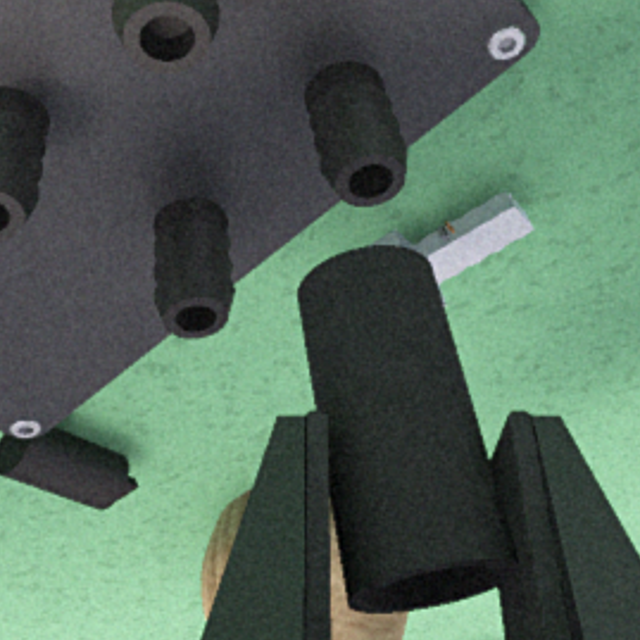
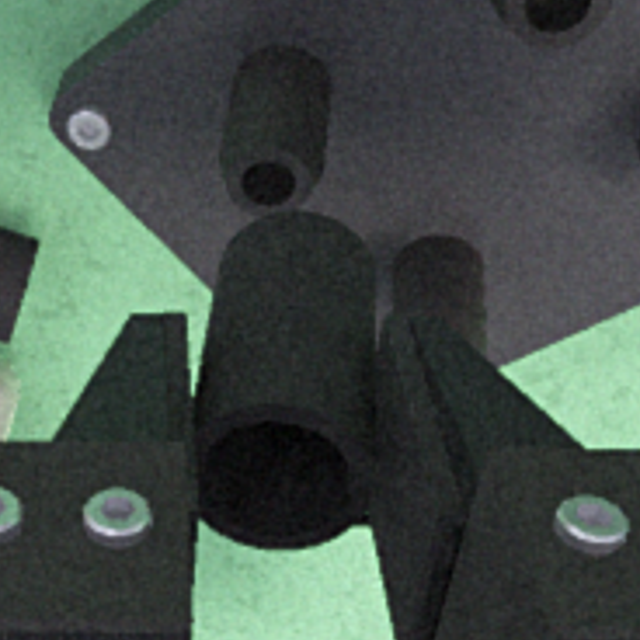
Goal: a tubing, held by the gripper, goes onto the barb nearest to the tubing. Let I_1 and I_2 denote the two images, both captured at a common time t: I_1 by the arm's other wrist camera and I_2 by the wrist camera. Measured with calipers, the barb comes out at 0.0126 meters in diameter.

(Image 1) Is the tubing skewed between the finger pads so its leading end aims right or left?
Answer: Left

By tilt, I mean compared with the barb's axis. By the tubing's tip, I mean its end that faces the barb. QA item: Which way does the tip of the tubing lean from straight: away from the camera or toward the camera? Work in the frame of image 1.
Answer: The tip leans 9° toward the camera.

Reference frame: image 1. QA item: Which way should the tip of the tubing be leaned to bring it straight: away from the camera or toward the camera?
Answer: The tip should be leaned 9° away from the camera.

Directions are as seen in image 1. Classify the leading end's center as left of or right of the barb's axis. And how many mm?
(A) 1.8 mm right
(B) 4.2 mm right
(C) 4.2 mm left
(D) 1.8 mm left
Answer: C

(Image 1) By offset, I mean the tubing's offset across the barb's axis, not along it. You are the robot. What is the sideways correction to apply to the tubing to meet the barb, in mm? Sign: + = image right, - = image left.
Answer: +4.2 mm
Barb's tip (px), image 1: [370, 181]
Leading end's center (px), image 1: [364, 283]
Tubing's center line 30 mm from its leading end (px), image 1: [427, 554]
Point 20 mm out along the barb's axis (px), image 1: [405, 298]
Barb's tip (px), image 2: [268, 183]
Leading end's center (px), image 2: [295, 279]
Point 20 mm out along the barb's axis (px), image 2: [253, 298]
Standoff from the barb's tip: 16.7 mm
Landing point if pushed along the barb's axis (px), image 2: [305, 184]
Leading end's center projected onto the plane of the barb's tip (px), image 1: [340, 187]

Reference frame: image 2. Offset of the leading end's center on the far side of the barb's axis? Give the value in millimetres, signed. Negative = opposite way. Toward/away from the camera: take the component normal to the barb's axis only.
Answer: -0.3
